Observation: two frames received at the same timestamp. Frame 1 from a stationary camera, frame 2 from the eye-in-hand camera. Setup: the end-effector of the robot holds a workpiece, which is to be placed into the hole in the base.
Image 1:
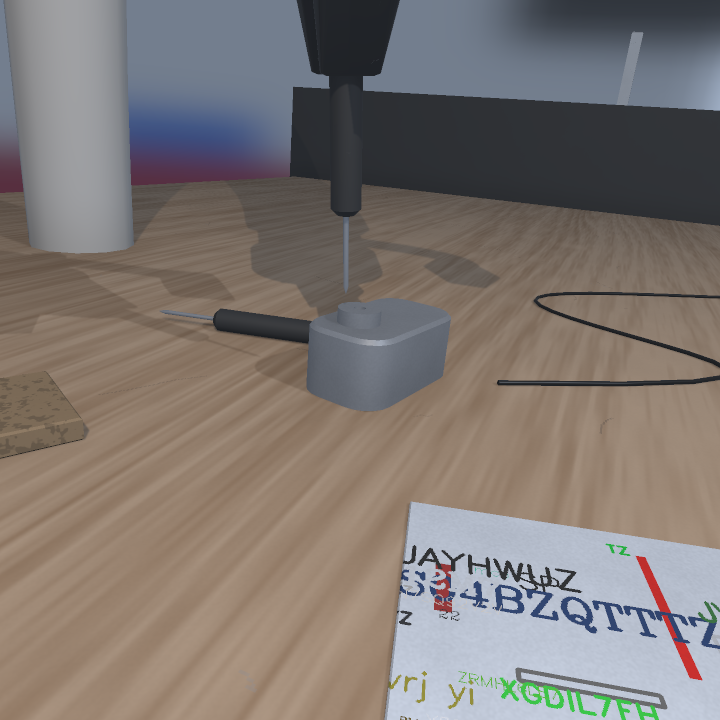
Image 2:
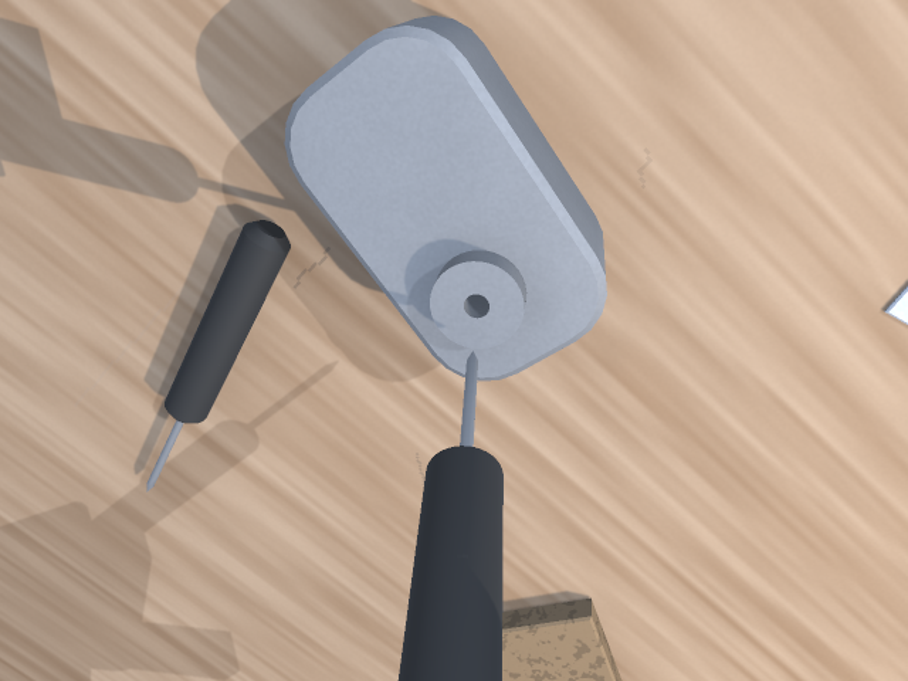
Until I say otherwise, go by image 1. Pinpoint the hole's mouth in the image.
[359, 307]
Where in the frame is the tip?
[345, 293]
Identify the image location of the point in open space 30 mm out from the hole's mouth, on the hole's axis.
[367, 221]
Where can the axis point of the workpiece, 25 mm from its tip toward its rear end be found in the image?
[346, 221]
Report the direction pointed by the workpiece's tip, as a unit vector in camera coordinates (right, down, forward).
[-0.01, 0.89, 0.46]
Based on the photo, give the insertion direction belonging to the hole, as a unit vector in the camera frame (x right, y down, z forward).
[-0.08, 0.93, 0.35]
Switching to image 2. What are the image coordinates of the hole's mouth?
[476, 306]
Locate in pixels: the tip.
[473, 352]
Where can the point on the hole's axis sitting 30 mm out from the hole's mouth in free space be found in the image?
[447, 398]
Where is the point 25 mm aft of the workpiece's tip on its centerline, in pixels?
[466, 454]
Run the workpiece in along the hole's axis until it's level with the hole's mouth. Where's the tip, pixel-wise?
[477, 337]
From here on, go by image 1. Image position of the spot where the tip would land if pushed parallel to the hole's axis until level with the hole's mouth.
[344, 308]
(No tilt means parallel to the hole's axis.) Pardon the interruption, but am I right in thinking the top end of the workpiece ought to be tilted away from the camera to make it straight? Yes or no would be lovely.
Yes
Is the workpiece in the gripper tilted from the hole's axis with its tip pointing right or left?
right
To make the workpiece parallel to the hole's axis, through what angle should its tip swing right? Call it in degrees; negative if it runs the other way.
-4
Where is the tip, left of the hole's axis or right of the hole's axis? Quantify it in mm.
5.3 mm left
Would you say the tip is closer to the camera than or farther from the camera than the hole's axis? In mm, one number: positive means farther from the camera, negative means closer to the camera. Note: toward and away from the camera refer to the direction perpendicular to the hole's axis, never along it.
-2.0
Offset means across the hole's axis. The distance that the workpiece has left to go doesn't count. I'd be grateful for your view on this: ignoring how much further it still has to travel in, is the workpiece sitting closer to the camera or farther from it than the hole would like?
closer
